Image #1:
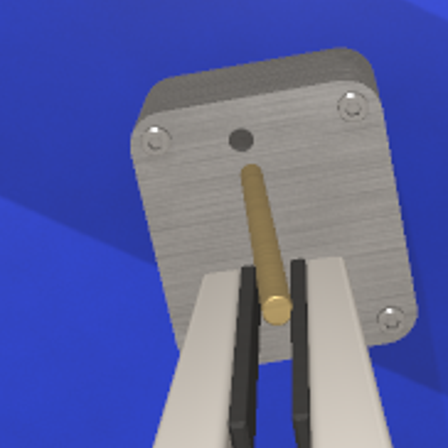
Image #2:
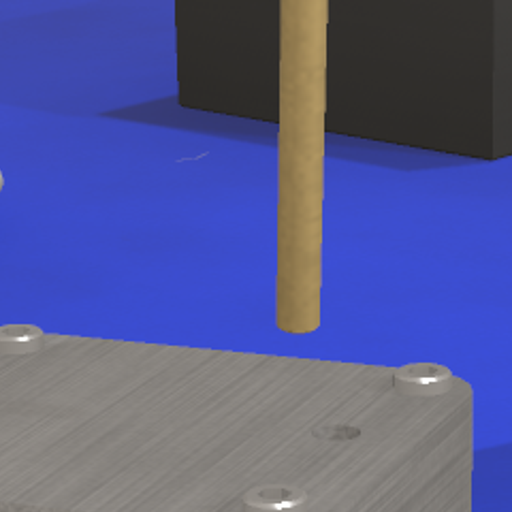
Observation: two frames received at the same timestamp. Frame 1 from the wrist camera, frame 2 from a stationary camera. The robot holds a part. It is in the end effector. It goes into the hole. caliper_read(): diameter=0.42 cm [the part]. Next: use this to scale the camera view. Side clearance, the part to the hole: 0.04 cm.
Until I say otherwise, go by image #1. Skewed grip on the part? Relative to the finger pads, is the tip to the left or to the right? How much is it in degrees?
6° left
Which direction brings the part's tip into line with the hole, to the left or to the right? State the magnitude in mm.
2.6 mm left
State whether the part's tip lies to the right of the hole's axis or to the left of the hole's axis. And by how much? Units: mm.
2.6 mm right
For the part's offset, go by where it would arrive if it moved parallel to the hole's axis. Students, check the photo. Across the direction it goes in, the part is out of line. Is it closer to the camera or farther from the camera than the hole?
Farther
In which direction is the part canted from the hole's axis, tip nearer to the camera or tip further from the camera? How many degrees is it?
6° further
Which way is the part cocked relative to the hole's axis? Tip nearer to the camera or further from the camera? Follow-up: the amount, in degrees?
6° further
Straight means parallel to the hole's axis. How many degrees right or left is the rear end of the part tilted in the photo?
4° right.
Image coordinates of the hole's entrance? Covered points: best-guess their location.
(241, 140)
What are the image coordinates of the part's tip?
(251, 174)
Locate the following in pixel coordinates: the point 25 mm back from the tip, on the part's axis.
(259, 216)
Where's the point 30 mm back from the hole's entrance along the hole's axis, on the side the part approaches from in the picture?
(233, 202)
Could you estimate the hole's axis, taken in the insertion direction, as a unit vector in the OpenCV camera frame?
[0.01, -0.27, 0.96]
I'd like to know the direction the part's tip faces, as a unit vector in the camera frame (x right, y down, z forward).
[-0.08, -0.17, 0.98]
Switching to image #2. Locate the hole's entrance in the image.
(336, 432)
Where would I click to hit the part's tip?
(297, 326)
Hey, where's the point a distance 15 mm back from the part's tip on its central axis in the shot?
(300, 175)
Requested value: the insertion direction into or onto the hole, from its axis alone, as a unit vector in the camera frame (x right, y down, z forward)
[0.03, 0.90, 0.43]
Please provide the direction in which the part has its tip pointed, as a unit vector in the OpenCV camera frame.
[0.00, 0.84, 0.54]
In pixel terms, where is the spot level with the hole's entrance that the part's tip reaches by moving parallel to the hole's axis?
(300, 435)
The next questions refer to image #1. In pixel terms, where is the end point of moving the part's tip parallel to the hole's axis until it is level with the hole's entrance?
(253, 153)
